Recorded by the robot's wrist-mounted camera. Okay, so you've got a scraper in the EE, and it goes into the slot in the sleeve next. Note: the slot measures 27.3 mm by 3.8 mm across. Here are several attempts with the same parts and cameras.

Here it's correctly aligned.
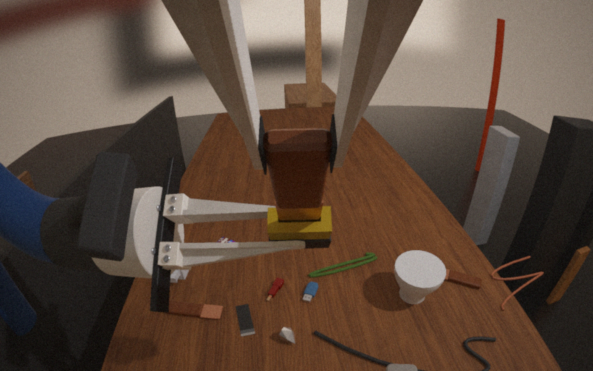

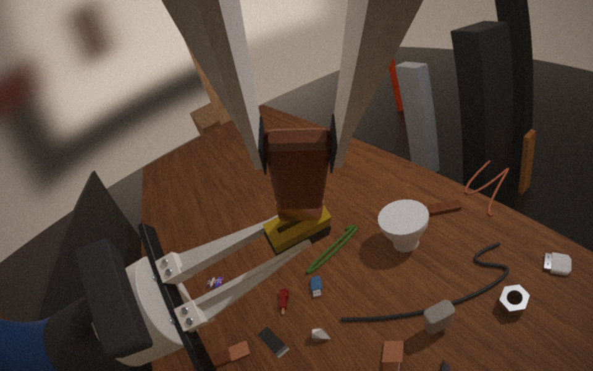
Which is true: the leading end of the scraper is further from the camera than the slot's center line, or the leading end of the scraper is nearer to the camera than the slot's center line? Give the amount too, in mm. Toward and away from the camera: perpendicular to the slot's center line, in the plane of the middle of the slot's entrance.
Further, 0.4 mm
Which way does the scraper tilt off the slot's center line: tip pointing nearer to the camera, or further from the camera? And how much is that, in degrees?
0 degrees
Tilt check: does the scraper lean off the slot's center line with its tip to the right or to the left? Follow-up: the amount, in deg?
0 degrees
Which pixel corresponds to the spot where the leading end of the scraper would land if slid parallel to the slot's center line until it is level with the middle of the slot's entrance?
x=300, y=220
